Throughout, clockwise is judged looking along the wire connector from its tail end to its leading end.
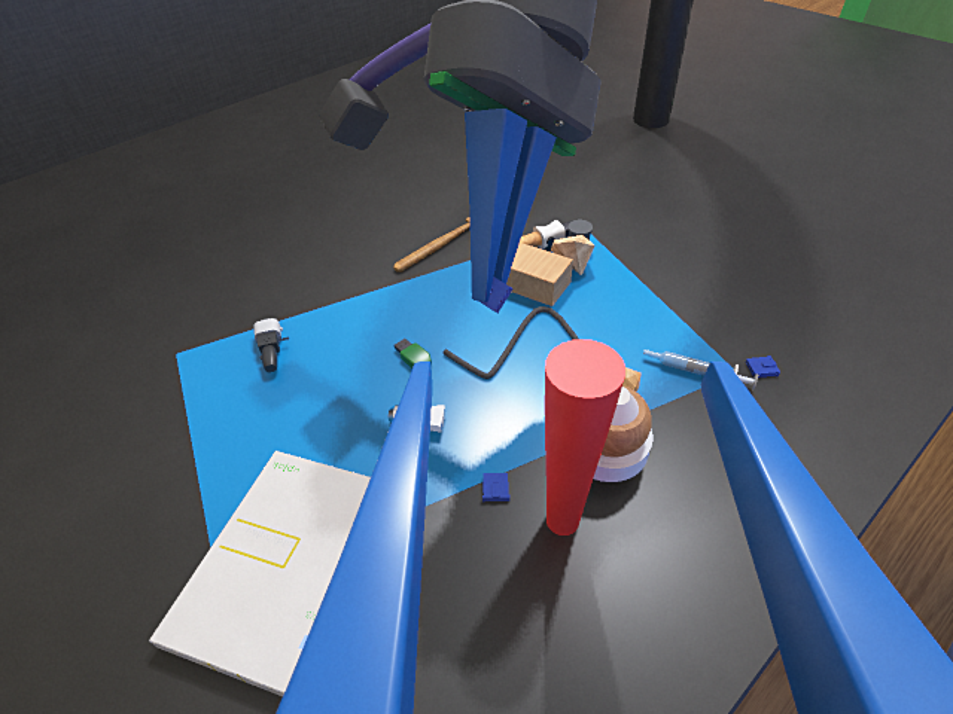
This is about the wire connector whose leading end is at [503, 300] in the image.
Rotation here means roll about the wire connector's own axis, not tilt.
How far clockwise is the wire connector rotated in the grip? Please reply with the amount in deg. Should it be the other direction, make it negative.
-12.4
